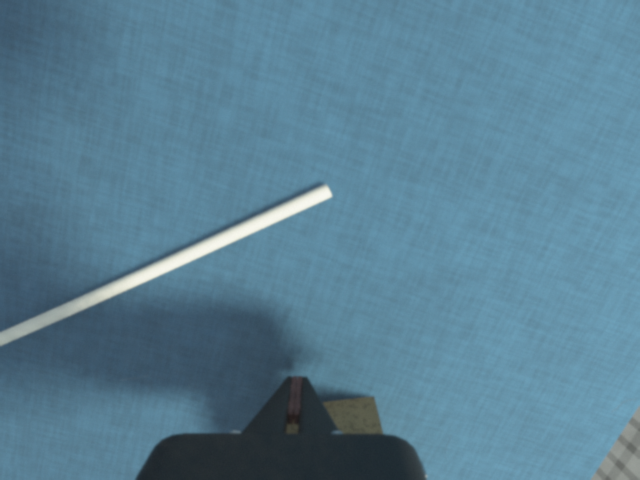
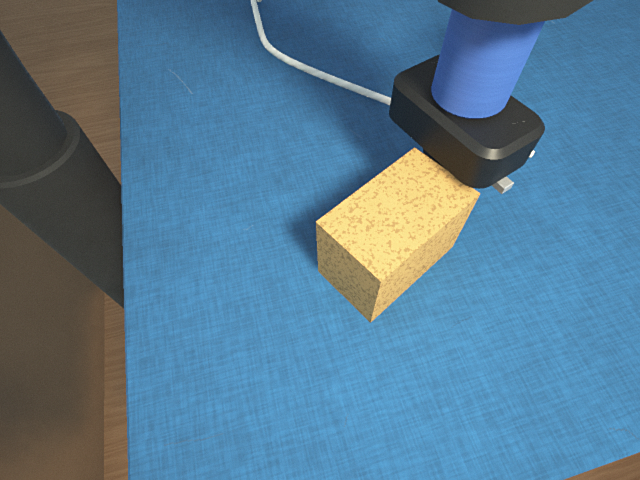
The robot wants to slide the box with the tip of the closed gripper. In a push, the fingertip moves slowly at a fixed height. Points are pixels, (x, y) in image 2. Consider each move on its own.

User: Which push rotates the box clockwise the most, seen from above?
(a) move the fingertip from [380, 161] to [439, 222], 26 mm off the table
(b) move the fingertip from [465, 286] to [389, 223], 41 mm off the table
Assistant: (a)
